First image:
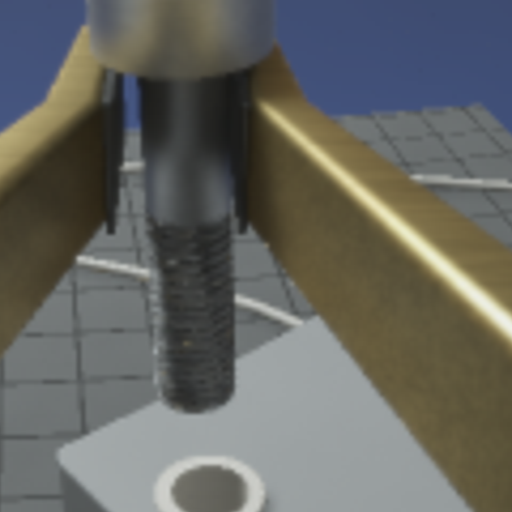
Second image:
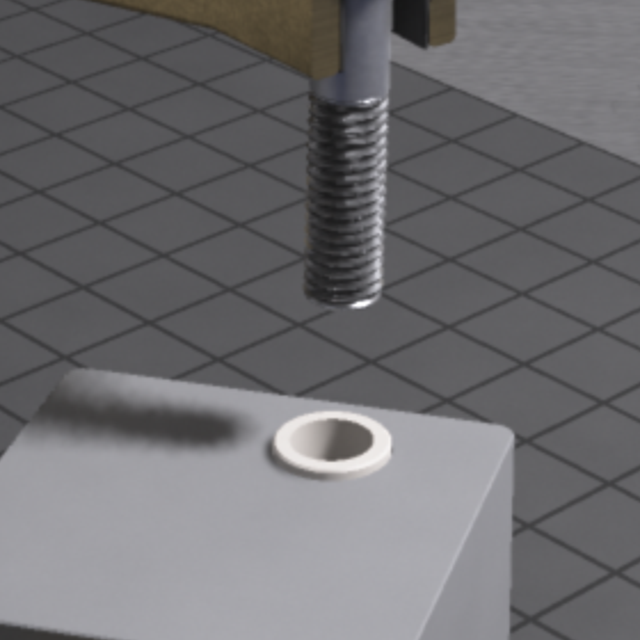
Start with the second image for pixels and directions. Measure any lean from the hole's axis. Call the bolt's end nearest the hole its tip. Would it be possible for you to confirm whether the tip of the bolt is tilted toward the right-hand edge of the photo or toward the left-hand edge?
It is tilted toward the left-hand edge.

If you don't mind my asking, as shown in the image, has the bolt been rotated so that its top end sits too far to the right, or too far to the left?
Its top end sits 2° too far to the right.

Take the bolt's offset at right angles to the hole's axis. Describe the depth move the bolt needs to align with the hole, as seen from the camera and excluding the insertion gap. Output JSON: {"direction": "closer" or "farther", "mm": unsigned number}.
{"direction": "closer", "mm": 2.2}

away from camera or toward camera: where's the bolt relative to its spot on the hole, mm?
away from camera, 2.2 mm

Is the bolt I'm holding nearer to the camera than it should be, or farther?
It's farther than it should be.

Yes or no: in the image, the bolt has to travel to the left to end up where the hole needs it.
Yes
